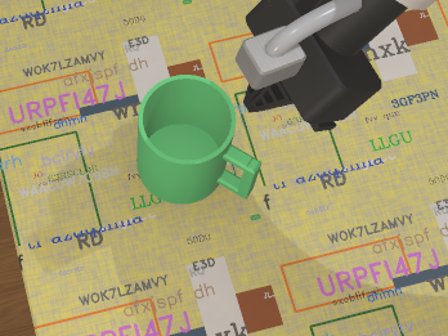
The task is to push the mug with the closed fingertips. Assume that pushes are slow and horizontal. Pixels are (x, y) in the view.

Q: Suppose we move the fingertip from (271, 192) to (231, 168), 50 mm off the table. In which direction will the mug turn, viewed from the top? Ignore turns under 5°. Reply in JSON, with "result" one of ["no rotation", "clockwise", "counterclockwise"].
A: {"result": "no rotation"}
